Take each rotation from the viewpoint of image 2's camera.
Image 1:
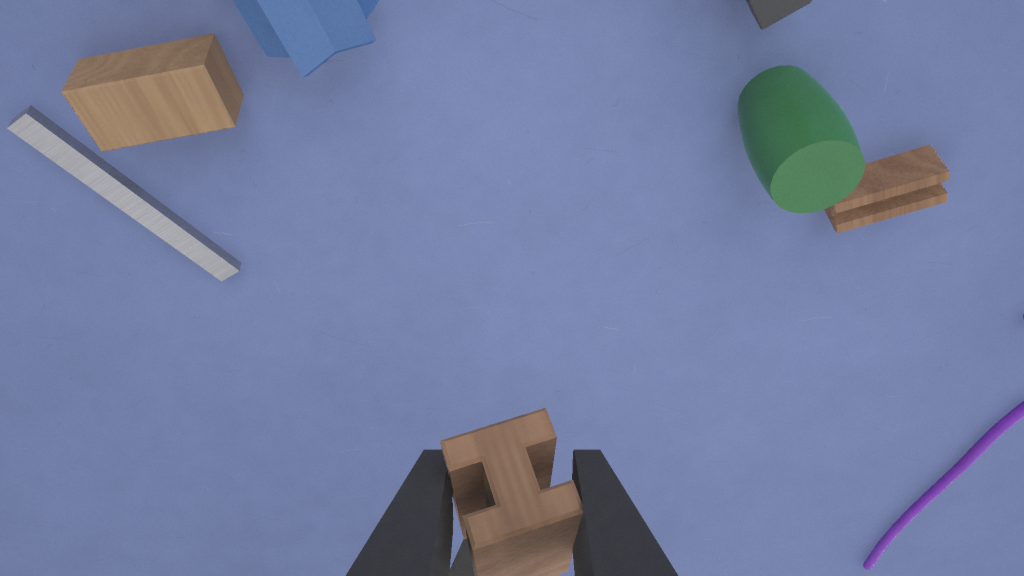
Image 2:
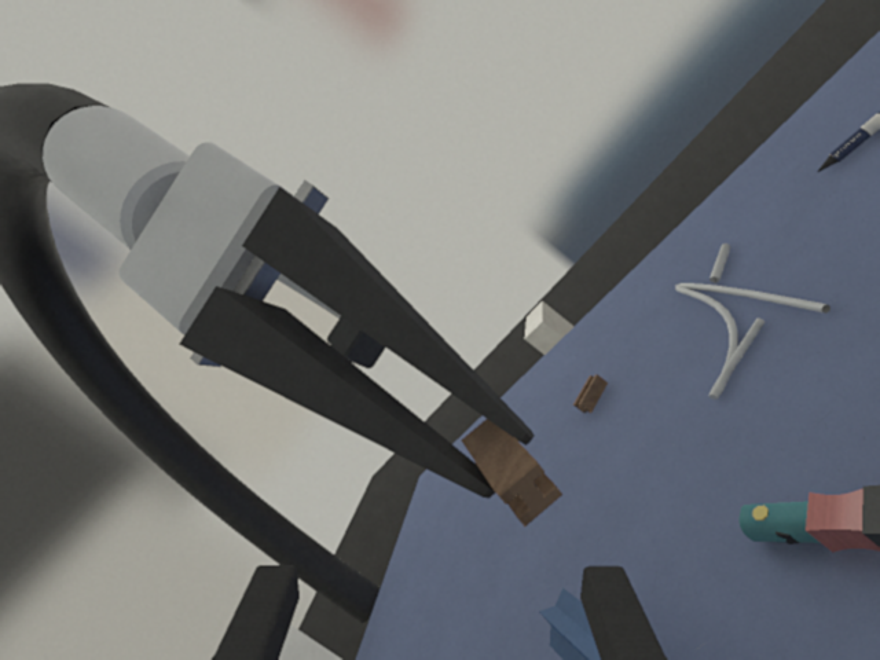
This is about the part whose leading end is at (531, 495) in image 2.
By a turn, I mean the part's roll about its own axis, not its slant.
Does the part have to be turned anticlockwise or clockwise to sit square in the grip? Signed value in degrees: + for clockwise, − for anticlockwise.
-18

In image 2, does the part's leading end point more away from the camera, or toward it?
toward

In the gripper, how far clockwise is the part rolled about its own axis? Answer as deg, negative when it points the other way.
18
